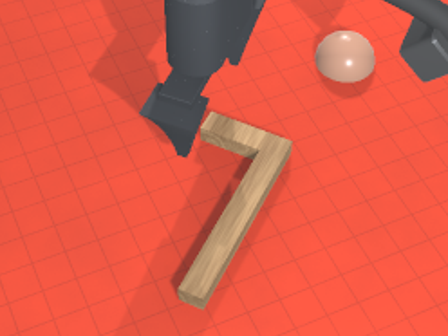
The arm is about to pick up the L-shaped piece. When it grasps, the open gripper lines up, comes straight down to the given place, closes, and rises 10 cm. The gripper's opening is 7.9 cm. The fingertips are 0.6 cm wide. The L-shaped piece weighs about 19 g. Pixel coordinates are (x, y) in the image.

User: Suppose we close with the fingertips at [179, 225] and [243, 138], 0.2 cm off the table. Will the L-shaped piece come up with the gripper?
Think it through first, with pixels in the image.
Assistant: Way in: a finger hits the L-shaped piece at [240, 128].
Answer: No.
